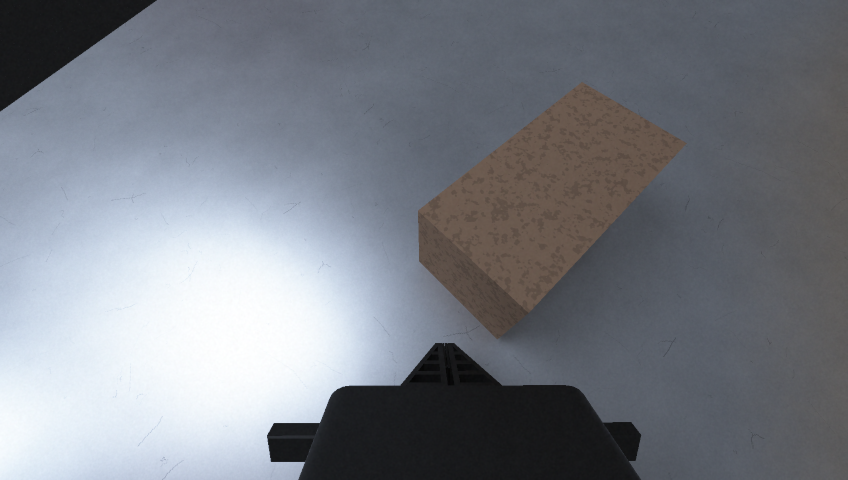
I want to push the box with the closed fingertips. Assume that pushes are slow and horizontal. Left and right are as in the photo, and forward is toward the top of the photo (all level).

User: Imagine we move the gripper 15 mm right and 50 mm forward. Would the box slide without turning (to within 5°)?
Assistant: No.

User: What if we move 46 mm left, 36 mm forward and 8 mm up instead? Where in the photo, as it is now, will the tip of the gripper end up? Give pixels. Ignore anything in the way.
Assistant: (350, 276)

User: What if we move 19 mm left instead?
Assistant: (403, 357)
